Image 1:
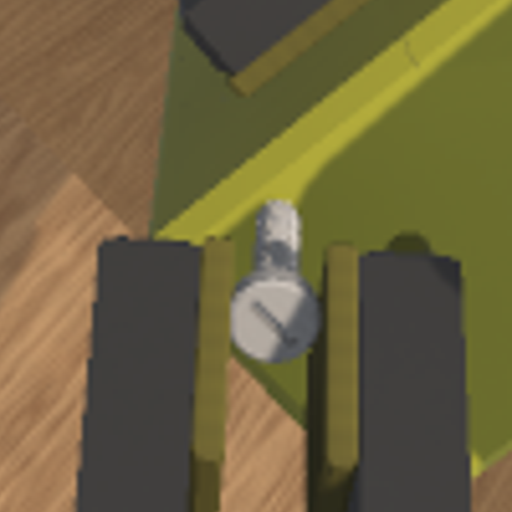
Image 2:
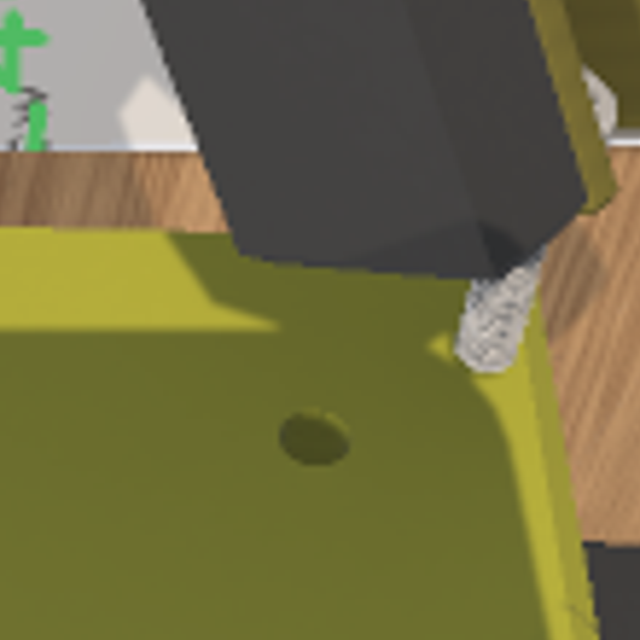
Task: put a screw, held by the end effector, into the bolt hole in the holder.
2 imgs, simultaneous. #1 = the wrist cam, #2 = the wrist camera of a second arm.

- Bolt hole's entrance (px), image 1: (408, 254)
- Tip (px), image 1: (277, 219)
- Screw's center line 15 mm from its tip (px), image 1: (273, 318)
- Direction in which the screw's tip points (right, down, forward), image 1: [0.05, -0.38, 0.93]
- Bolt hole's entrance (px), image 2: (315, 438)
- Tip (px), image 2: (485, 351)
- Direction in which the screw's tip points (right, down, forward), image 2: [-0.05, 0.67, 0.74]
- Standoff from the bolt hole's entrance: 1 mm
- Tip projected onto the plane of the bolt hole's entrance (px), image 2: (482, 365)
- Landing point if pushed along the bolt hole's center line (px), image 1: (277, 213)
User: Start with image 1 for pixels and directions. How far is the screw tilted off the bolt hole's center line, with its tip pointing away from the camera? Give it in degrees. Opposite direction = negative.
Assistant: 0.5
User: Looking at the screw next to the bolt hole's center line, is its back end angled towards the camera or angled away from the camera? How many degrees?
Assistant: Towards, 0.5°
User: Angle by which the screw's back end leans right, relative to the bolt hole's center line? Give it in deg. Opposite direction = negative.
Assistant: -1.8
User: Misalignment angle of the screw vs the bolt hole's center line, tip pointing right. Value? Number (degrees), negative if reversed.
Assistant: 1.8
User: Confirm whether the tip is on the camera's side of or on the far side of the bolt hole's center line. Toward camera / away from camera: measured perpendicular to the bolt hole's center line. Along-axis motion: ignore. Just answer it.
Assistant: Camera's side
